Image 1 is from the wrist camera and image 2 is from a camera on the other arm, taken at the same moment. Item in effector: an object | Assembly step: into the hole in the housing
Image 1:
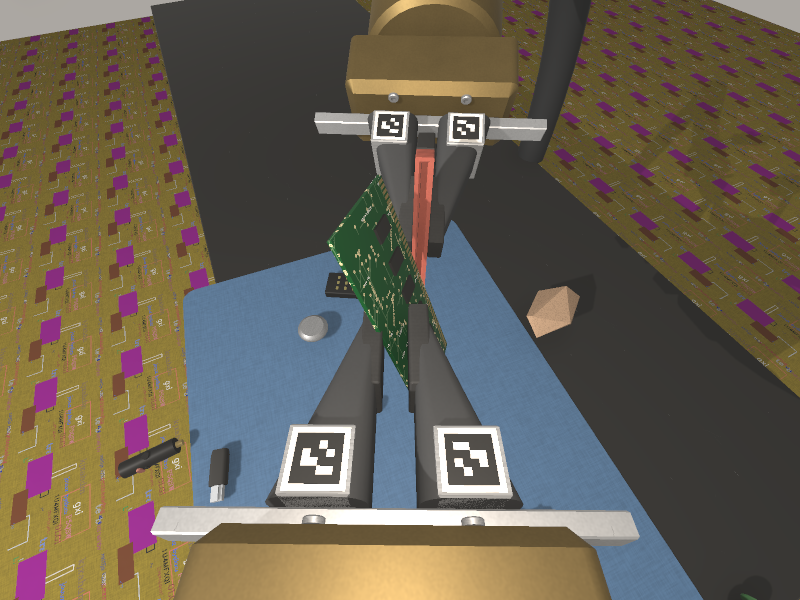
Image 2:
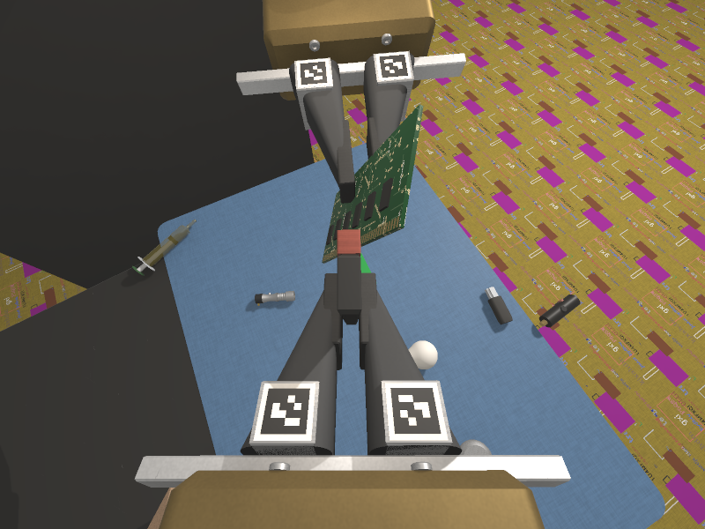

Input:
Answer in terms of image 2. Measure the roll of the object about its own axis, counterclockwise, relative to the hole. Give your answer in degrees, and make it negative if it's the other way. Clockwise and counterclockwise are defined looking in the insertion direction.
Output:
21
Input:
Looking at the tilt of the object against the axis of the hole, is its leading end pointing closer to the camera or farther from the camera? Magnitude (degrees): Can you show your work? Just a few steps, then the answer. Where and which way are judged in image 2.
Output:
Leading end at (350, 251)
30 mm back along its center line: (362, 189)
If it were straight, that would be at (349, 189)
The difference has a component of 0.9 px closer to the camera
At about 0.98 px/mm, that's 0.9 / 0.98 = 0.9 mm
Its rear end leans asin(0.9 / 30) = 2° that way, so its leading end points farther from the camera
Final answer: 2° farther
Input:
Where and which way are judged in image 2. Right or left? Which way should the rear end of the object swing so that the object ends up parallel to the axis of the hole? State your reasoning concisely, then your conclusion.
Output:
Leading end at (350, 251)
30 mm back along its center line: (362, 189)
If it were straight, that would be at (349, 189)
The difference has a component of 12.3 px right
At about 2.15 px/mm, that's 12.3 / 2.15 = 5.7 mm
Its rear end leans asin(5.7 / 30) = 11° that way, so its leading end points left
Final answer: Left
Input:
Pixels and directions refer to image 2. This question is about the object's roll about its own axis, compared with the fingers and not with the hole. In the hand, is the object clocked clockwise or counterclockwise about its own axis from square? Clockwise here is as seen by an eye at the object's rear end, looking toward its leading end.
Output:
Counterclockwise
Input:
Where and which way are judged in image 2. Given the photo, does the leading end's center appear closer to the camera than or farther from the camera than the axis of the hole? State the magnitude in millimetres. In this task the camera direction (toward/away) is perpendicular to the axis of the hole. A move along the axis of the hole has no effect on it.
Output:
0.1 mm farther
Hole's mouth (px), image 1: (418, 263)
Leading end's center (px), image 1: (418, 273)
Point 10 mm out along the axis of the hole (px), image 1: (417, 278)
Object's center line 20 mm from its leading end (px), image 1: (406, 304)
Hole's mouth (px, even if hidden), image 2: (350, 266)
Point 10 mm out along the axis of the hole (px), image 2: (350, 244)
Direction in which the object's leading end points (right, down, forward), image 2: [-0.18, 0.96, -0.19]
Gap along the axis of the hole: 6.9 mm
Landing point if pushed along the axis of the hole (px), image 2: (350, 266)
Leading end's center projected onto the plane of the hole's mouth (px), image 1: (418, 263)
